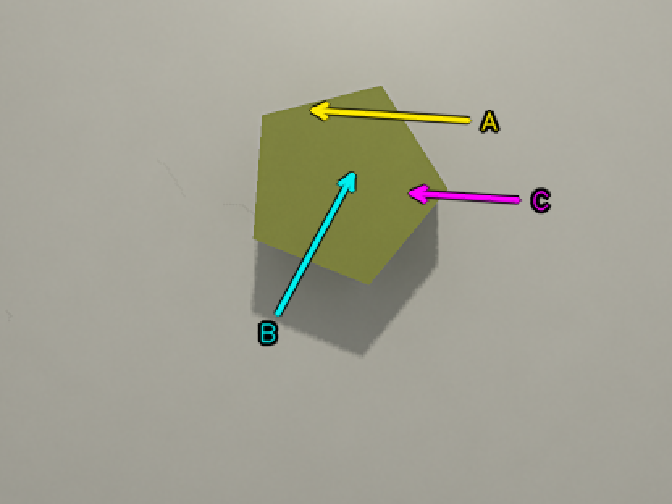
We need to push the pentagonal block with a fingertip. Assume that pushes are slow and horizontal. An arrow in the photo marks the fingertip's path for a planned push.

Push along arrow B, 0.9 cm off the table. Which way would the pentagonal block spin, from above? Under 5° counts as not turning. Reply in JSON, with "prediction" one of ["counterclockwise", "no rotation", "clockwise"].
{"prediction": "no rotation"}
